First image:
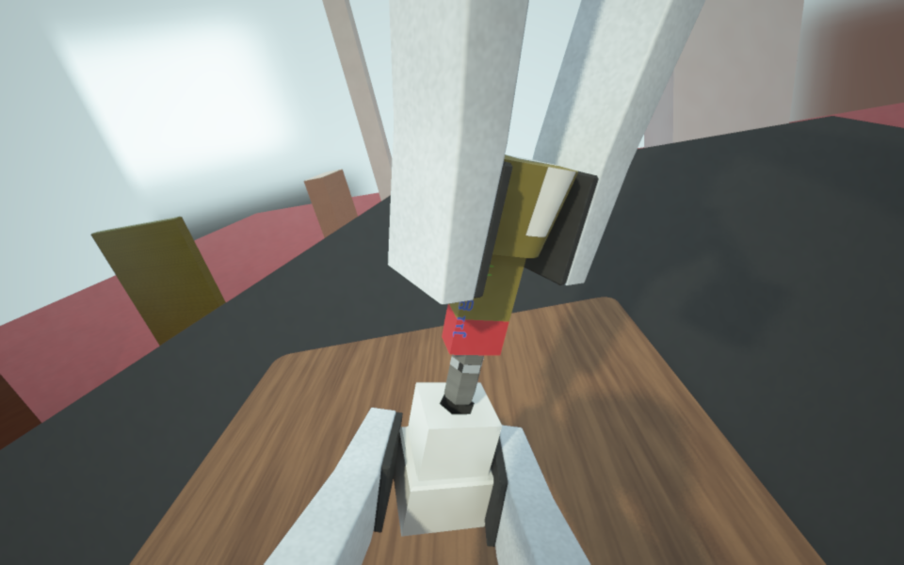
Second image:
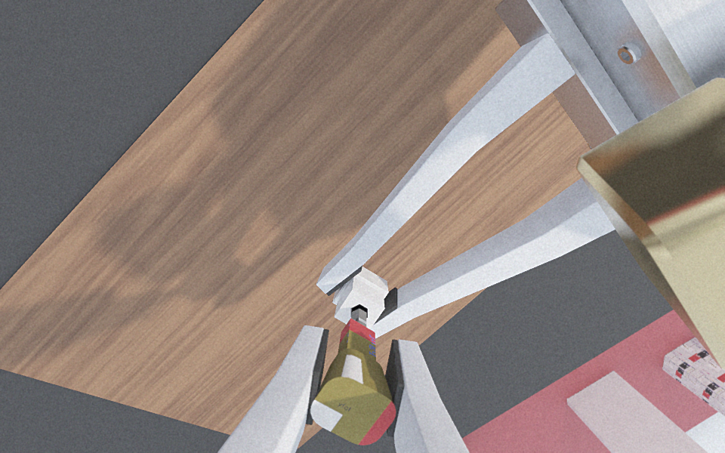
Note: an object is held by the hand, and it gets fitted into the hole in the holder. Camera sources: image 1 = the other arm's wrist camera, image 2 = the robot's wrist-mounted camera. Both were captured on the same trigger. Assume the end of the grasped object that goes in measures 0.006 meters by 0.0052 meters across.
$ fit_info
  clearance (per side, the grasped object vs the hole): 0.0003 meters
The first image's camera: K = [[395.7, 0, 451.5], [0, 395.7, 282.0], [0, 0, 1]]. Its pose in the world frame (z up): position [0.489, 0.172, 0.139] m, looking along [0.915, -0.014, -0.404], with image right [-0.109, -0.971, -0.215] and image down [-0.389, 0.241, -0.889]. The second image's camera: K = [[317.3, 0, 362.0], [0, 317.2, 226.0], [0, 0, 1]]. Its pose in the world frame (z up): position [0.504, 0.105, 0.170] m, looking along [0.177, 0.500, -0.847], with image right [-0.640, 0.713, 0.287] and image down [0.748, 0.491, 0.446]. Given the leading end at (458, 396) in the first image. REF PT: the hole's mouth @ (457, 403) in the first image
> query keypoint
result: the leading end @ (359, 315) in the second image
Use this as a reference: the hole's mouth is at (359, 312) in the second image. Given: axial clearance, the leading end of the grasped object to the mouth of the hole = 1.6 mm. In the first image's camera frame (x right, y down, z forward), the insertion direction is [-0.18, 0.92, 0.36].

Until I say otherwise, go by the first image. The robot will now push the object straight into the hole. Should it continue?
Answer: Yes. It's lined up and straight, so push it straight in.

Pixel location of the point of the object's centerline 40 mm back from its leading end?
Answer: (510, 174)

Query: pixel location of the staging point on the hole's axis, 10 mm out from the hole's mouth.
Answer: (467, 357)

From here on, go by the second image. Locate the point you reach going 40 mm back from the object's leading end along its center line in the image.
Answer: (353, 403)

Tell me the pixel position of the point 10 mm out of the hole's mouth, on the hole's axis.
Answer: (358, 328)

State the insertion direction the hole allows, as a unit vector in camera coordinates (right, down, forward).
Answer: [0.02, -0.22, 0.97]

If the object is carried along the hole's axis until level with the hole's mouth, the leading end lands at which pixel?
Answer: (359, 312)

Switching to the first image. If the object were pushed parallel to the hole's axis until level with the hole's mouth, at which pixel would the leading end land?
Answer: (457, 403)
